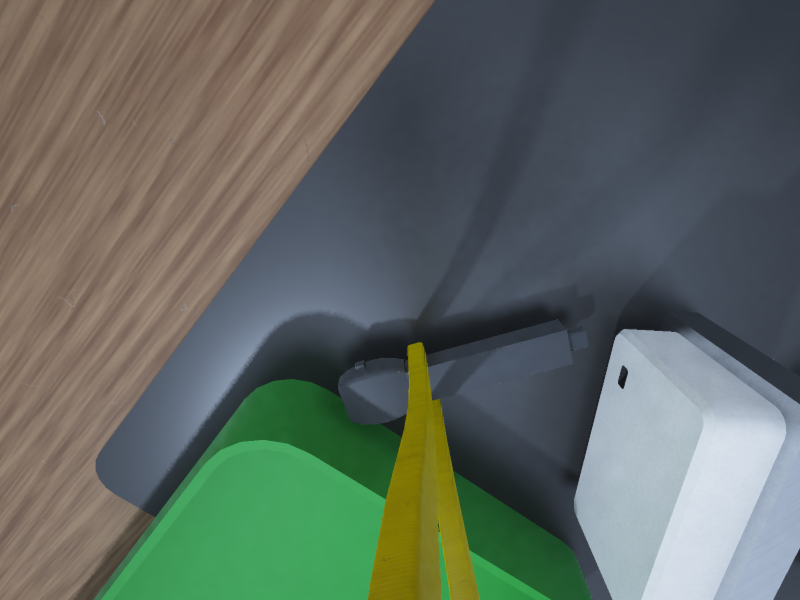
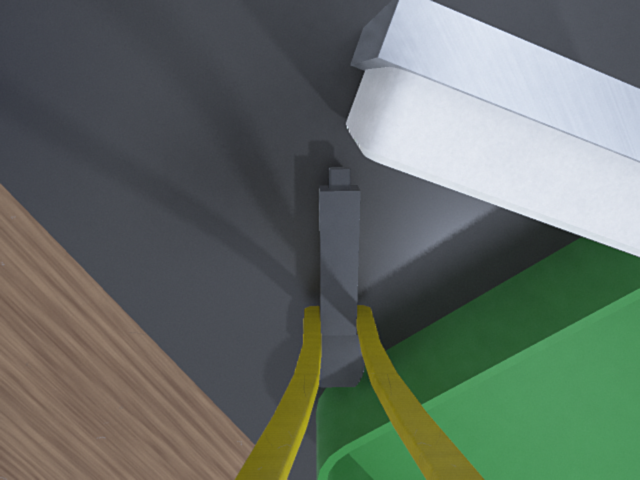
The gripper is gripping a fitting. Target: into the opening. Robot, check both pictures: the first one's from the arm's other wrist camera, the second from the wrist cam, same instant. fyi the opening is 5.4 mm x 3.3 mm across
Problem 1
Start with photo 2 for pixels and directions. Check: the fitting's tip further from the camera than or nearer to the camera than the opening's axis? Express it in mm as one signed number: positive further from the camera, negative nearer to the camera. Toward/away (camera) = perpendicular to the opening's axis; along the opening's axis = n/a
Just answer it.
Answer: +3.9
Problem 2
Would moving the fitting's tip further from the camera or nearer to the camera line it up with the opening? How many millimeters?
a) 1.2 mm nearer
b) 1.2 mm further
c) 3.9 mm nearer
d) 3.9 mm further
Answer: c
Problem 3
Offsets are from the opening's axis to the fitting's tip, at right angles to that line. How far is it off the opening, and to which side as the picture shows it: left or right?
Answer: 8.5 mm to the left
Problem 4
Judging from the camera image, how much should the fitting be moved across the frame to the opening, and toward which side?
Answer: 8.5 mm toward the right
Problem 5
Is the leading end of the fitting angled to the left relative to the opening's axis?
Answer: Yes
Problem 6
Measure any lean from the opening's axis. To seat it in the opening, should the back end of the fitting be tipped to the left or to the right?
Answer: left
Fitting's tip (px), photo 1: (585, 336)
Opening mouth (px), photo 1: (622, 377)
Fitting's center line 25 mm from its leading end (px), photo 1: (484, 362)
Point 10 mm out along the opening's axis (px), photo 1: (580, 374)
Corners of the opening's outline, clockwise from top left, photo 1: (622, 363), (628, 370), (623, 390), (617, 383)
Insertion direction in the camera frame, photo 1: [1.00, 0.06, 0.00]
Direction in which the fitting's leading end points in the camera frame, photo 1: [0.96, -0.27, -0.09]
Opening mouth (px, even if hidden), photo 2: (387, 147)
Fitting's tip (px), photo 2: (339, 168)
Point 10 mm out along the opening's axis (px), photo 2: (370, 189)
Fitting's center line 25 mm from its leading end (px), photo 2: (338, 265)
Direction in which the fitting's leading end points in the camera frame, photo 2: [-0.01, -0.94, -0.35]
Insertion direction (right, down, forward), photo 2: [0.33, -0.87, -0.36]
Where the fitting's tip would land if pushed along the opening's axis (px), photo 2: (353, 132)
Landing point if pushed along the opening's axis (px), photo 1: (620, 338)
